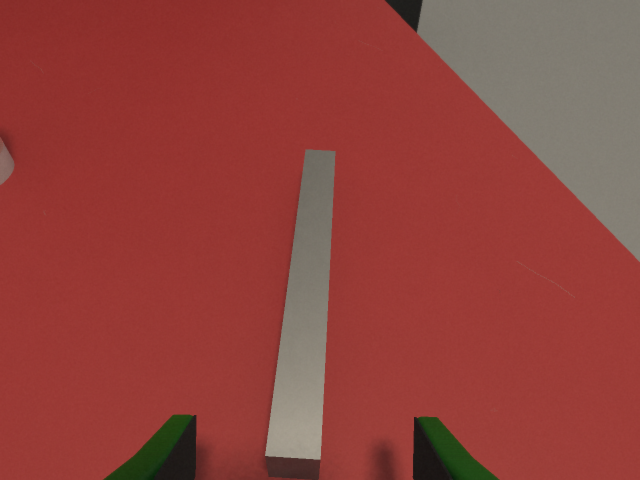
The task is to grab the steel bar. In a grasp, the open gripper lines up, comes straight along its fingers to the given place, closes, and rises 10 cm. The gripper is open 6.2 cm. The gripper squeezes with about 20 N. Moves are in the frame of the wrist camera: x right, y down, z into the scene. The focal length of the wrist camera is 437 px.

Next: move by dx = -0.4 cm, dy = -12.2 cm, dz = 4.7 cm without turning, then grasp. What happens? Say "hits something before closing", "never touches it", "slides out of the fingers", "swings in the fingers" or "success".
never touches it
